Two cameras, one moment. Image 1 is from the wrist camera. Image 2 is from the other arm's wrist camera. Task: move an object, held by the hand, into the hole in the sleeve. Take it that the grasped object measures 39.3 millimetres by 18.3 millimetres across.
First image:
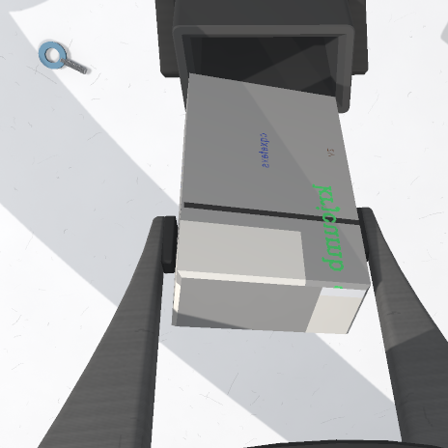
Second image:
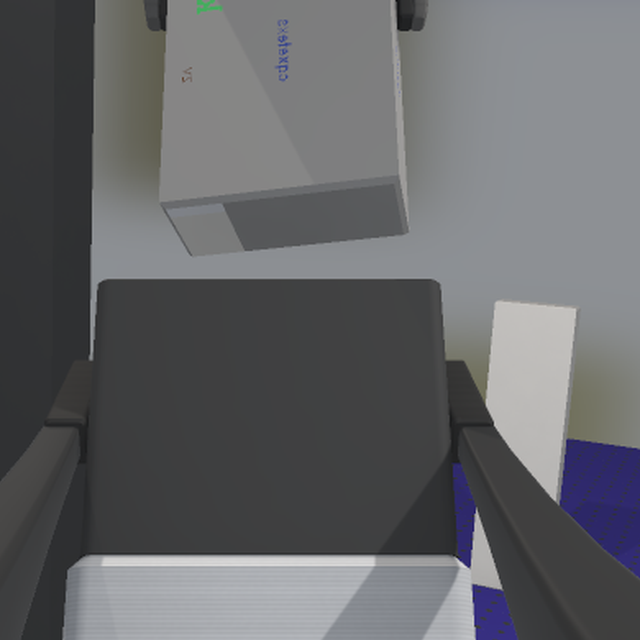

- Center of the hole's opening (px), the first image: x=267, y=73
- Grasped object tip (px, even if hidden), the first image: x=259, y=111
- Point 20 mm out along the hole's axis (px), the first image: x=270, y=114
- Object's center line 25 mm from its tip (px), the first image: x=262, y=170
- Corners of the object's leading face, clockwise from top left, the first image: x=192, y=74, x=330, y=97, x=317, y=143, x=187, y=125
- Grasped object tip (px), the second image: x=287, y=222
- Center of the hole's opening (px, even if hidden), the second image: x=269, y=321
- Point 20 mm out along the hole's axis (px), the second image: x=269, y=213
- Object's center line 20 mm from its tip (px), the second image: x=286, y=122
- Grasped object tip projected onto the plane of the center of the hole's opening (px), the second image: x=288, y=321
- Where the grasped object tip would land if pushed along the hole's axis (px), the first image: x=257, y=74

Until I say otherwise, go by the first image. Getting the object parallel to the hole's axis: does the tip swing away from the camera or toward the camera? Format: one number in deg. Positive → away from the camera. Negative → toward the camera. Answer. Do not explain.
0

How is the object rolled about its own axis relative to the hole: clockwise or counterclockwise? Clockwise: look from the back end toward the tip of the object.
Clockwise

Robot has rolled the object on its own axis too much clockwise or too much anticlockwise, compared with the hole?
clockwise

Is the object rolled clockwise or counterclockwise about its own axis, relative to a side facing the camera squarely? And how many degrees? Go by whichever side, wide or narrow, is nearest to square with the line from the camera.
12 deg clockwise

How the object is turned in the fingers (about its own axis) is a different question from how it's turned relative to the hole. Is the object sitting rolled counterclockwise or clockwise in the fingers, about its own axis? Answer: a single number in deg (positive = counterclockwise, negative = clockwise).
-12
